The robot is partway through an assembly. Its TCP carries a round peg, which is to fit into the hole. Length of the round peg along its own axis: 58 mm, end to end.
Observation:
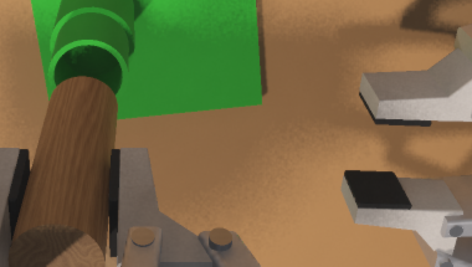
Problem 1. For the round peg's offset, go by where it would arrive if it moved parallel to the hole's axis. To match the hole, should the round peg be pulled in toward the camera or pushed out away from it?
Pushed out

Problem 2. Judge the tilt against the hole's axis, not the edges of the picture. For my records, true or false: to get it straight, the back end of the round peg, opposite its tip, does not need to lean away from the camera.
True

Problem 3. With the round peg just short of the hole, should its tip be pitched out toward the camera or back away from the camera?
Back away from the camera
